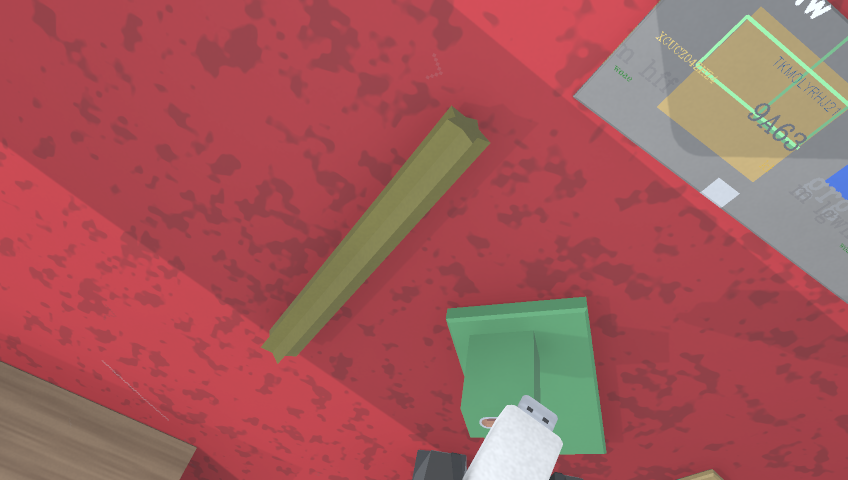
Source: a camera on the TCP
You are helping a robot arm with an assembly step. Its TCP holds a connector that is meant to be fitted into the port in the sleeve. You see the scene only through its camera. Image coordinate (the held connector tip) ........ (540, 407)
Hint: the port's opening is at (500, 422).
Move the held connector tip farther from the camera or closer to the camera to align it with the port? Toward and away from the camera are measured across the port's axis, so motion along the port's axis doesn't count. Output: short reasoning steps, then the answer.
Leading end at (540, 407), port at (500, 422)
Gap along the axis ≈ 4.0 mm
Pushed straight in, it lands at (539, 392)
Its miss has a component of 33.3 px closer to the camera
Scale that way ≈ 2.86 px/mm
Offset = 33.3 / 2.86 = 11.6 mm
=> farther

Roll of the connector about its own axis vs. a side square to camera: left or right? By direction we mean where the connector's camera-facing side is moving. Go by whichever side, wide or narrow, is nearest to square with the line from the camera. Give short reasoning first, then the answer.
Across its leading end, its midline runs from (523, 395) to (557, 419)
Square to the camera, that would run from (522, 397) to (558, 417)
So it's rolled about 9° right
=> right

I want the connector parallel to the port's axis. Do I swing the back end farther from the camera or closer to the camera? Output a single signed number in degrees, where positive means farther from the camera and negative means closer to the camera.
+9

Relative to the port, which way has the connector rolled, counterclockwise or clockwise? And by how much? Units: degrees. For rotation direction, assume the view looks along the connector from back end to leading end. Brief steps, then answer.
Across its leading end, its midline runs from (523, 395) to (557, 419)
Matched to the port, that would run from (521, 403) to (559, 411)
So it's rolled about 34° clockwise
=> 34 deg clockwise

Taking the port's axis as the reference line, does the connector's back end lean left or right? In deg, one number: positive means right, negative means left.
-19

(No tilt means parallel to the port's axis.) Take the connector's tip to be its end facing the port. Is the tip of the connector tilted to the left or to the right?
The tip is tilted to the right.
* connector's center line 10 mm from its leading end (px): (523, 441)
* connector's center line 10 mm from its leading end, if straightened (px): (540, 450)
